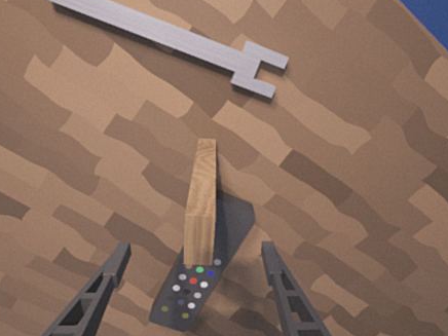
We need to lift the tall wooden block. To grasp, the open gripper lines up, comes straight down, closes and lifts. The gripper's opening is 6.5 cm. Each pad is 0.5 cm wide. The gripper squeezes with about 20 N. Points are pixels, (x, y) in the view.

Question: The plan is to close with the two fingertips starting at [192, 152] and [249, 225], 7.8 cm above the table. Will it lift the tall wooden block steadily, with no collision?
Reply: No.
